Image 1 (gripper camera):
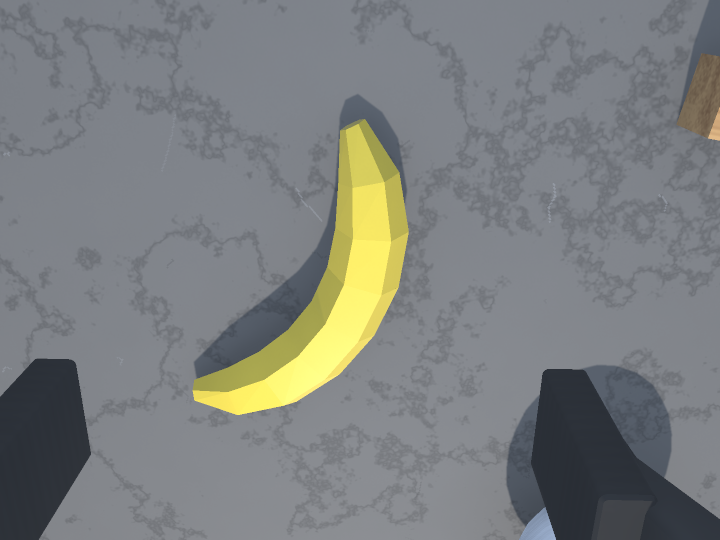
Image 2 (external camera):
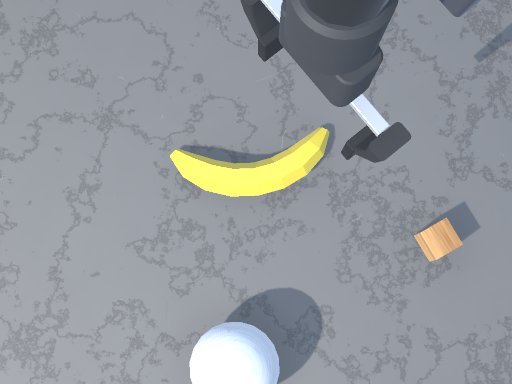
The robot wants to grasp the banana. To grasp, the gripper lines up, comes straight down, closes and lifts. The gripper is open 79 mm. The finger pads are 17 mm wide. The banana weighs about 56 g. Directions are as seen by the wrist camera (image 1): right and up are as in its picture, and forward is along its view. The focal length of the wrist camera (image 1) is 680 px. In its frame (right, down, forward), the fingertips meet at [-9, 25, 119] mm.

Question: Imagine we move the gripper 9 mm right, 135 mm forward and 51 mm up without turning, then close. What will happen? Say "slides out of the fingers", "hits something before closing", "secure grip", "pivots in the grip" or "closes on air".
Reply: secure grip
